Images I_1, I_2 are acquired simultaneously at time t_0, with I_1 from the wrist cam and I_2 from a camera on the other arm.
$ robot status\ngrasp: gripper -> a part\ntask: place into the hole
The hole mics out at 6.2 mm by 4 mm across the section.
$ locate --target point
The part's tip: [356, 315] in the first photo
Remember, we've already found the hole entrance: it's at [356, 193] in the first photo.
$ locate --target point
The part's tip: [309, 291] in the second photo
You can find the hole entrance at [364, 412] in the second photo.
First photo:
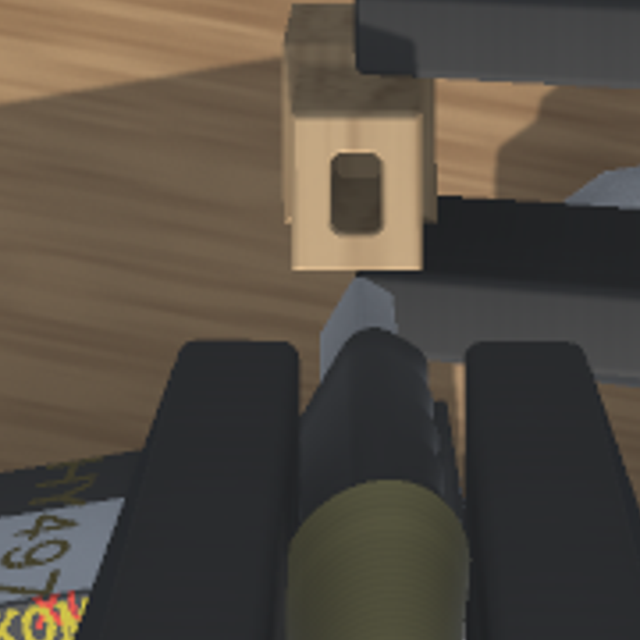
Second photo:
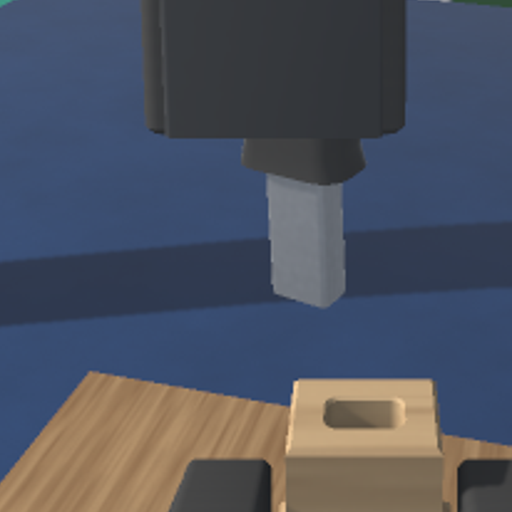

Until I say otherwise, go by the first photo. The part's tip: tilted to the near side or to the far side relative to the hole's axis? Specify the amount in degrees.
1.7° to the near side

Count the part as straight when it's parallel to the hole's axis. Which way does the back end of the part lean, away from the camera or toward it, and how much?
Away from the camera, 1.7 degrees.

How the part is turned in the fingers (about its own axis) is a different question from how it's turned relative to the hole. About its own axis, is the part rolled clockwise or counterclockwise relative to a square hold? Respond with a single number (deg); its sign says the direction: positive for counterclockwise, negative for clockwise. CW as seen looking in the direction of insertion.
-30.9

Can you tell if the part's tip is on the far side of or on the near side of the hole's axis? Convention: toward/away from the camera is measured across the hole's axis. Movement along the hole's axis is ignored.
Far side

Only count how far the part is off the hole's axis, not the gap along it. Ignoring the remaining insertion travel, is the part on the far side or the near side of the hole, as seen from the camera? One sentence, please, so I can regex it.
It is on the far side.

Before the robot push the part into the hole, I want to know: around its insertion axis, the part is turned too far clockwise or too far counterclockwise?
Too far clockwise

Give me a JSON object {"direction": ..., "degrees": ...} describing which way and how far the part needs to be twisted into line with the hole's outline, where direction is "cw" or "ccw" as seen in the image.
{"direction": "ccw", "degrees": 30.9}
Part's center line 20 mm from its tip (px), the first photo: [366, 489]
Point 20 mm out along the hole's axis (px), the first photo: [349, 314]
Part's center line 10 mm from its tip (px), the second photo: [303, 176]
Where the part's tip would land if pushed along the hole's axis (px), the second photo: [310, 413]
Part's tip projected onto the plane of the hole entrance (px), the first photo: [359, 250]
